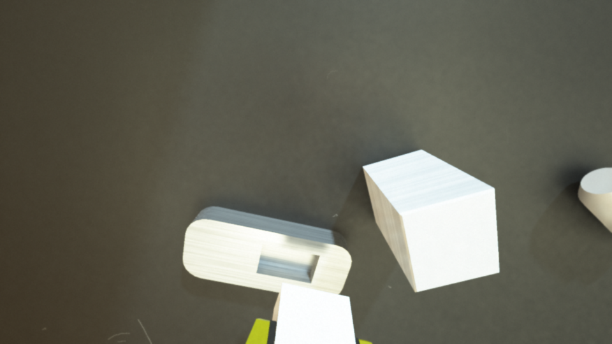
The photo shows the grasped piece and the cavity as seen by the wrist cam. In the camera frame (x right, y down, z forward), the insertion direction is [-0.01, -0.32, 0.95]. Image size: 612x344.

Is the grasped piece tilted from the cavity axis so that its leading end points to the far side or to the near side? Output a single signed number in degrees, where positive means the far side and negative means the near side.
-8
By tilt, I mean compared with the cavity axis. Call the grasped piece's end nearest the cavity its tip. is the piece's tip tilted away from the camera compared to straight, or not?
no
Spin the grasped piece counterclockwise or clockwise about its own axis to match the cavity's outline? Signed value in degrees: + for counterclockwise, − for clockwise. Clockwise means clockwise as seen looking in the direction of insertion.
1
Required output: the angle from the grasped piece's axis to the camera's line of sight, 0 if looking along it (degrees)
55 degrees
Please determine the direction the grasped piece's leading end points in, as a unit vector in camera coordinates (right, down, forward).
[0.04, -0.46, 0.89]
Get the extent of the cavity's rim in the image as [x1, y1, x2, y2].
[256, 244, 320, 283]
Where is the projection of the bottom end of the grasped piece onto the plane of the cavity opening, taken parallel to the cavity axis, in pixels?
(308,263)
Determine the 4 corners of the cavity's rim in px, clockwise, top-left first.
(262,244), (320,255), (311,283), (256,273)
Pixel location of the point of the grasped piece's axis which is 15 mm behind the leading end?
(310,343)
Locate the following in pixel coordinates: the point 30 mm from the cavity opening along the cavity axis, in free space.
(284,320)
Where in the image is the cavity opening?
(287,264)
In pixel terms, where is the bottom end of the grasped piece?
(310,302)
